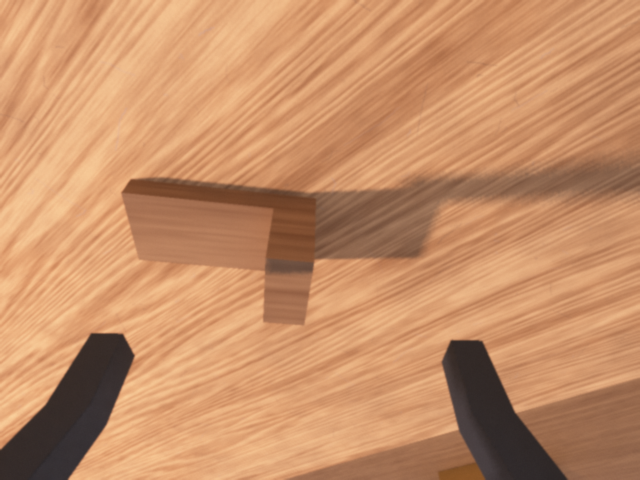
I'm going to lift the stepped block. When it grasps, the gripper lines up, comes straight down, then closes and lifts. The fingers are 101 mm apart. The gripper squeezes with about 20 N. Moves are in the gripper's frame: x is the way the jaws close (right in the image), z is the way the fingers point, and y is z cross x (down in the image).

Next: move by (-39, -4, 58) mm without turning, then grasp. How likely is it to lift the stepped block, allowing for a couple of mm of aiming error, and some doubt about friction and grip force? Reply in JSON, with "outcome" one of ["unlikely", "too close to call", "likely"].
{"outcome": "likely"}

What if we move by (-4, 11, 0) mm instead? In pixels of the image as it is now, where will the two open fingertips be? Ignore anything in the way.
(127, 363) and (426, 368)

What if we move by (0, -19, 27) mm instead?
(142, 245) and (440, 252)

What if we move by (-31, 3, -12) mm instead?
(14, 386) and (351, 392)

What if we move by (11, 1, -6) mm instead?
(159, 364) and (485, 370)

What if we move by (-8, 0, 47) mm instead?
(152, 244) and (398, 250)
